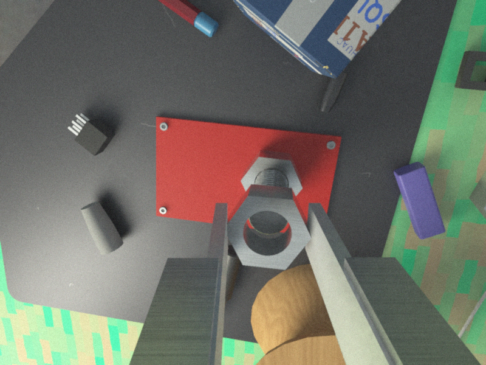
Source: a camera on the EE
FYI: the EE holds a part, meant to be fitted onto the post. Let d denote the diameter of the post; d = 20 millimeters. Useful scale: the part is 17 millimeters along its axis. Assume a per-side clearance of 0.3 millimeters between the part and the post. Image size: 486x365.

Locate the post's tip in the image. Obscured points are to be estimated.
(268, 216)

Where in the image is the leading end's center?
(268, 218)

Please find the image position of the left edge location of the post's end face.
(249, 215)

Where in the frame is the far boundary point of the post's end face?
(267, 233)

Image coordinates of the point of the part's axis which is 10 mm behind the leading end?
(267, 227)

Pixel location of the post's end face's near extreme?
(270, 199)

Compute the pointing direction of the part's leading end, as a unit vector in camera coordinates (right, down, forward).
[0.10, -0.28, 0.96]

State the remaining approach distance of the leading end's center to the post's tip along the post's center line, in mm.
1.1 mm

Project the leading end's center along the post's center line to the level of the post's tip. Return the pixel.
(268, 217)

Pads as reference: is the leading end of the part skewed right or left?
right

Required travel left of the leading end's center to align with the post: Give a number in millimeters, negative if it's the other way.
0.0

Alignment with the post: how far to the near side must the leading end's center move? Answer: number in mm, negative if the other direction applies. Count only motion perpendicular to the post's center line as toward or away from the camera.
0.3

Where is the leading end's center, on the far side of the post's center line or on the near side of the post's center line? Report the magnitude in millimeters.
far side, 0.3 mm

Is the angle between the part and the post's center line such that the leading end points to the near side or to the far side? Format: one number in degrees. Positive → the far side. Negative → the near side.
3
